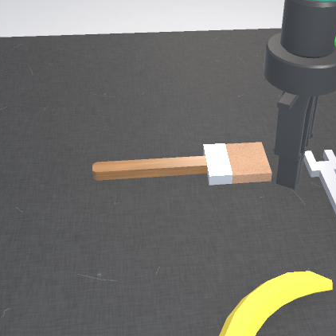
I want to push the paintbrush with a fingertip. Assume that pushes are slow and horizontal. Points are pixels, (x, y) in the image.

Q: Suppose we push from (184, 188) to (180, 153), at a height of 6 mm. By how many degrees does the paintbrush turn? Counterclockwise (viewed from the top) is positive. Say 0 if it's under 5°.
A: -29
